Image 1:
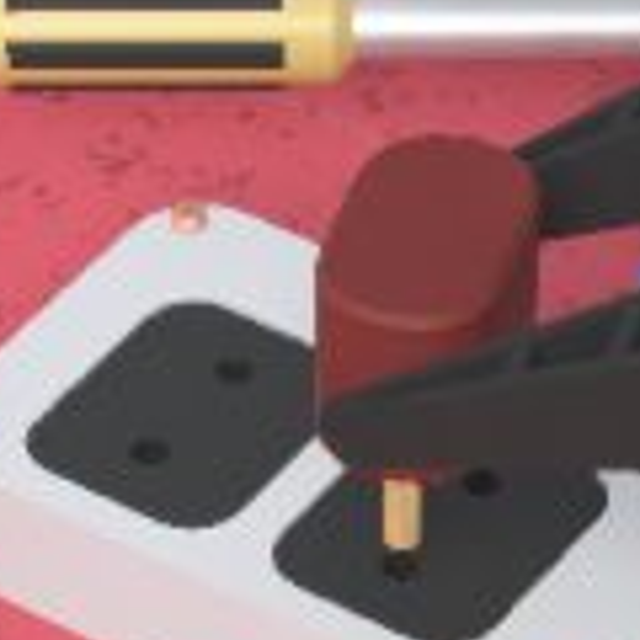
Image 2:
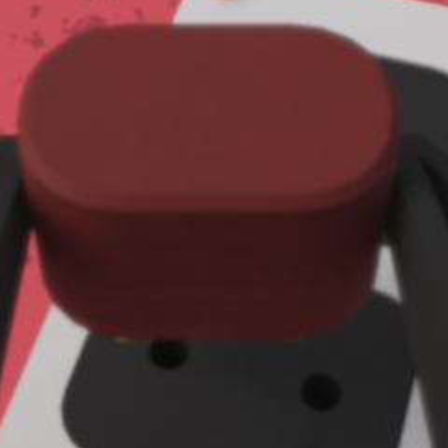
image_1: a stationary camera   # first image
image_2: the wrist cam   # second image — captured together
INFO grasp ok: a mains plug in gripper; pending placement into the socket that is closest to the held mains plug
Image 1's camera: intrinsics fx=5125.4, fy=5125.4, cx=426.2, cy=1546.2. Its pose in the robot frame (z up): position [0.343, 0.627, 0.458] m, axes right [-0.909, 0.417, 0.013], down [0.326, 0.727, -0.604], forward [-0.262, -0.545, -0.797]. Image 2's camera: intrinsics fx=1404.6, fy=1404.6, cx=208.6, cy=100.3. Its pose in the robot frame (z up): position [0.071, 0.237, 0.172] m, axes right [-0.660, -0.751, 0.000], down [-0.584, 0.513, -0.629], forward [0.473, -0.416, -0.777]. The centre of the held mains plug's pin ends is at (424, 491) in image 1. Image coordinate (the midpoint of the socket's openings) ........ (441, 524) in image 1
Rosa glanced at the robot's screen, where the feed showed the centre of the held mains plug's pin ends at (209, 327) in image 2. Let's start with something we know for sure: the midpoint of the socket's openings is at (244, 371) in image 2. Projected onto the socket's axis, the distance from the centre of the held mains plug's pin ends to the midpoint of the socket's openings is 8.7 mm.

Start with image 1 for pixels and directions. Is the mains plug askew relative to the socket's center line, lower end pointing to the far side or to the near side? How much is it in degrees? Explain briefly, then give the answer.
Lower end at (424, 491)
30 mm back along its center line: (427, 299)
If it were straight, that would be at (427, 299)
The difference has a component of 0.0 px to the near side
At about 5.41 px/mm, that's 0.0 / 5.41 = 0.0 mm
Its back end leans asin(0.0 / 30) = 0° that way
=> 0 deg
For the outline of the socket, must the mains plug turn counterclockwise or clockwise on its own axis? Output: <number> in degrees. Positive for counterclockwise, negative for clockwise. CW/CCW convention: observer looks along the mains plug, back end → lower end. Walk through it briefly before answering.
Across its lower end, its midline runs from (408, 487) to (440, 494)
Matched to the socket, that would run from (410, 484) to (438, 497)
So it's rolled about 17° counterclockwise
=> -17
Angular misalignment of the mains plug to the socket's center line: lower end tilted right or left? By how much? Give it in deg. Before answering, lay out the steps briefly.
Lower end at (424, 491)
30 mm back along its center line: (427, 299)
If it were straight, that would be at (427, 299)
The difference has a component of 0.0 px right
At about 8.33 px/mm, that's 0.0 / 8.33 = 0.0 mm
Its back end leans asin(0.0 / 30) = 0° that way
=> 0 deg
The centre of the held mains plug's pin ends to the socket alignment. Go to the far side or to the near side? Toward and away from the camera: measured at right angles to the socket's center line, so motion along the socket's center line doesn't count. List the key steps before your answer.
Image 1: lower end at (424, 491), socket at (441, 524)
Image 2: lower end at (209, 327), socket at (244, 371)
Let g be the gap along the axis, d the offset away from image 1's camera, and s the offset to the right in image 1
s ≈ -2.2 mm
In image 1 it looks 4.0 mm out along the axis: 0.75 g + 0.66 d = 4.0
In image 2 it looks -4.3 mm across the axis (right is positive): 0.95 d + 0.32 s = -4.3
Solving: g = 8.7 mm, d = -3.8 mm
=> far side
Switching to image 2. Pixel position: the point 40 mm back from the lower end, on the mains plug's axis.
(209, 112)
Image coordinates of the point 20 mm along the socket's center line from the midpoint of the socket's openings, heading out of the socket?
(247, 284)
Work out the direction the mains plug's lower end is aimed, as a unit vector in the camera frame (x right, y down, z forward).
[0.00, 0.63, 0.78]
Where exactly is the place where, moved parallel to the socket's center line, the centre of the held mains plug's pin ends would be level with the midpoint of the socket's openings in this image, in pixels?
(209, 363)
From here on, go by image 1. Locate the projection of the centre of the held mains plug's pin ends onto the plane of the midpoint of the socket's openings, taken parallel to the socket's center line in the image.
(423, 544)
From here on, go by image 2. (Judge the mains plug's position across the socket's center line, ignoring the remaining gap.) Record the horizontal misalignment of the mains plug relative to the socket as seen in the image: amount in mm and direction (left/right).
4.3 mm left
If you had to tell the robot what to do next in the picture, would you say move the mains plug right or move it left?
I'd say move it right.
